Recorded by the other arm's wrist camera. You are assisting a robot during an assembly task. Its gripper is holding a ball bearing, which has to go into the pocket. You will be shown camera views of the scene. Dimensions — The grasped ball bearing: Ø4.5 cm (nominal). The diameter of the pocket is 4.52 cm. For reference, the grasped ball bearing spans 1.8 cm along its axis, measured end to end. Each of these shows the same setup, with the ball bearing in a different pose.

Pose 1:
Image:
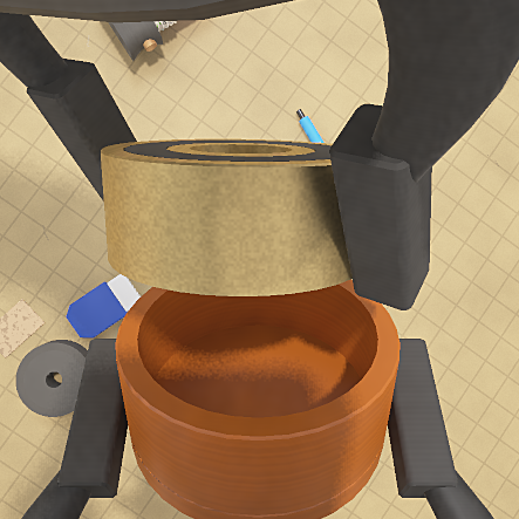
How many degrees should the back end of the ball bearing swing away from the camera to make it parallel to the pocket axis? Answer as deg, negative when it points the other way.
-14

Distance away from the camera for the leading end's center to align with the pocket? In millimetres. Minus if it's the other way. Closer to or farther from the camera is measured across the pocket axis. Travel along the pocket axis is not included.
-1

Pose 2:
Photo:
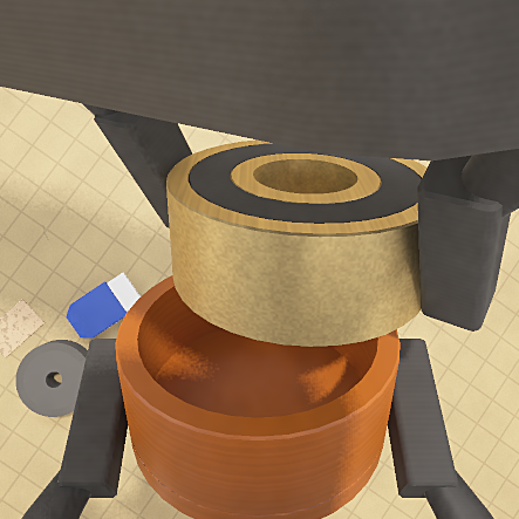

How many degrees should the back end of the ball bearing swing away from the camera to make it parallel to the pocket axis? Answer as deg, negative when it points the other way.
-2

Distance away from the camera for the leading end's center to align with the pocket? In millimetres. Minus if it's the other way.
-1

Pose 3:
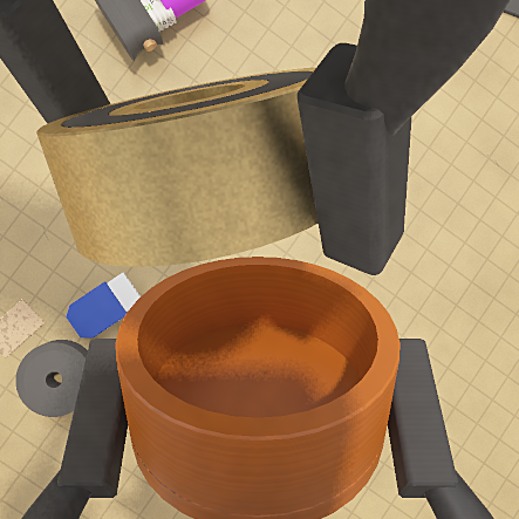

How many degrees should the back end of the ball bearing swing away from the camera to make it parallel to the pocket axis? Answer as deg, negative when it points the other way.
-8

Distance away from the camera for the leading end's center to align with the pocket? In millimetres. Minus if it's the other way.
+1

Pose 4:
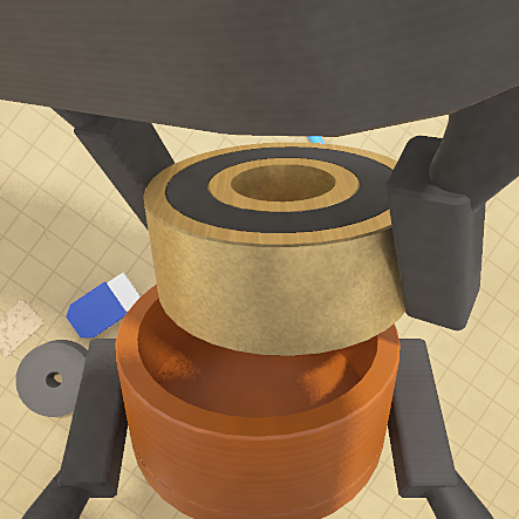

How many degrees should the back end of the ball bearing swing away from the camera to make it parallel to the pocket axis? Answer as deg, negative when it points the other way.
-2

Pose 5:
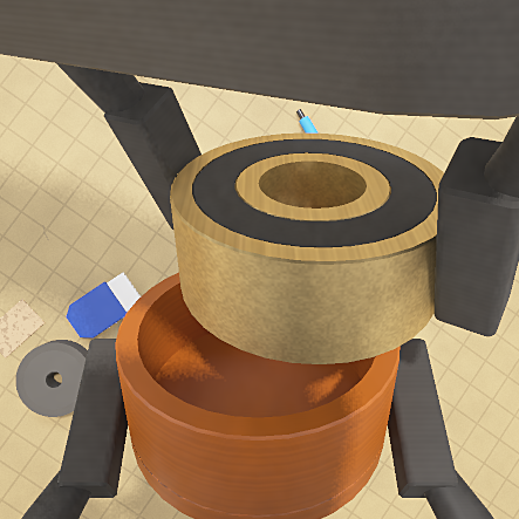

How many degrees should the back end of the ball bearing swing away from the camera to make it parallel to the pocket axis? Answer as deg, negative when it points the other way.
+3

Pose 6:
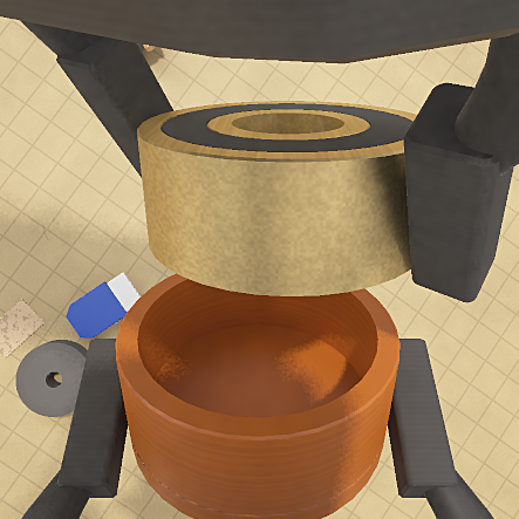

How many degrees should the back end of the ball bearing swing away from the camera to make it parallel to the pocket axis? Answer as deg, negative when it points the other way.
-5

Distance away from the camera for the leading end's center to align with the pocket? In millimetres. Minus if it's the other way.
+2

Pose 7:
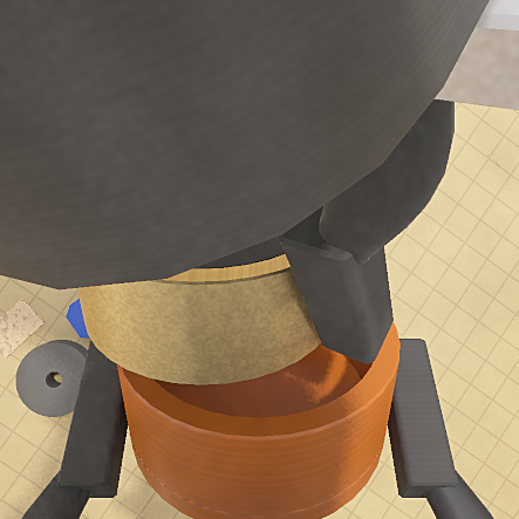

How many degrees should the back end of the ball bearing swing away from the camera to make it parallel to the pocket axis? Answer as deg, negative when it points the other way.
0

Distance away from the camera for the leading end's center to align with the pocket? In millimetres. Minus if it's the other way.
+1

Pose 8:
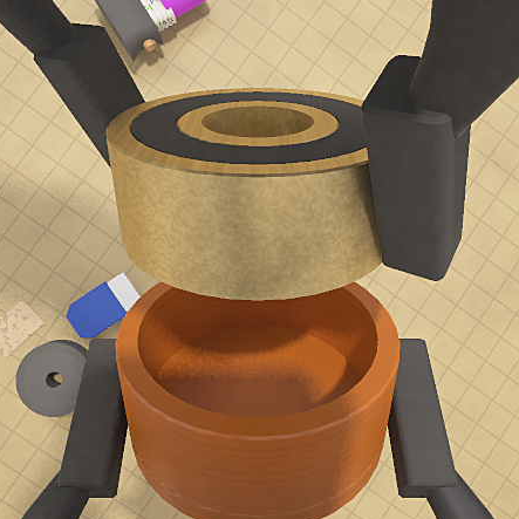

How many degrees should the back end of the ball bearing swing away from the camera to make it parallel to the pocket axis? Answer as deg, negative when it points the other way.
0

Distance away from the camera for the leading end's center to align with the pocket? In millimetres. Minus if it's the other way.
0
